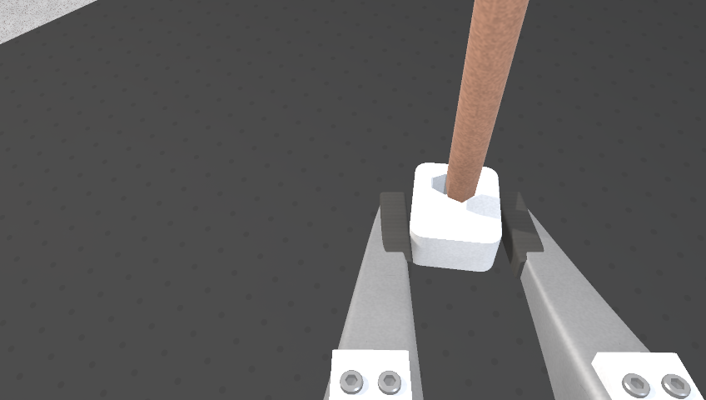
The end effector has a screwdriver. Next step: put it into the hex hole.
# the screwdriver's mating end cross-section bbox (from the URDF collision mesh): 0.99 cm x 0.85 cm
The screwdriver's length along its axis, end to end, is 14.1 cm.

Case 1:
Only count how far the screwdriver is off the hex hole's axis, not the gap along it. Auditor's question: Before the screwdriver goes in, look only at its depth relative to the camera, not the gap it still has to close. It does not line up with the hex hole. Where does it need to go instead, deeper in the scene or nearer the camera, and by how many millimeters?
Deeper in the scene, 8.2 mm

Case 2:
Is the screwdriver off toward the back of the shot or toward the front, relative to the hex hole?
Toward the front

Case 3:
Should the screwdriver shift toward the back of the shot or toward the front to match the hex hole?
Toward the back

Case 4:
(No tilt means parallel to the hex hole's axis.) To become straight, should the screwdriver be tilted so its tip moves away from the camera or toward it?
It should be tilted so its tip moves toward the camera.

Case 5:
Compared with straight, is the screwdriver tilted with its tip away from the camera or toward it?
It's tilted with its tip away from the camera.

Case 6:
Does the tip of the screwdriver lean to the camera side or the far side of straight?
It leans to the far side, by 12°.

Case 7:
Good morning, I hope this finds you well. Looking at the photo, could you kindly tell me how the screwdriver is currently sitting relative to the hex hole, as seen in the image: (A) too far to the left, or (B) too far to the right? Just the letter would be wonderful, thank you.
B

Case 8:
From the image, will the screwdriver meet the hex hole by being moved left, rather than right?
Yes

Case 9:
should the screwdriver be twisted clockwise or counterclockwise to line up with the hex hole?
clockwise
